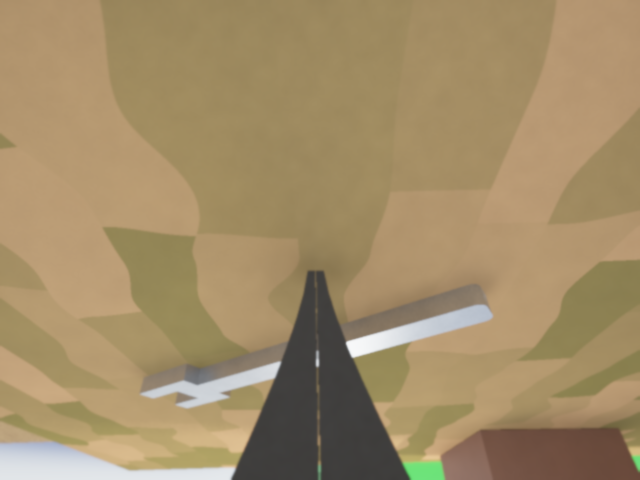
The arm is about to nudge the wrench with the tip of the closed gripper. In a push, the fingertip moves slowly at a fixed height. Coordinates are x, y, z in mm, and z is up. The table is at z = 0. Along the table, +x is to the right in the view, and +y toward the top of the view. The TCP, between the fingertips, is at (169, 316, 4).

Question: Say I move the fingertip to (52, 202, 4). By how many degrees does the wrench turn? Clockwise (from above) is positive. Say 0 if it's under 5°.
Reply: 0
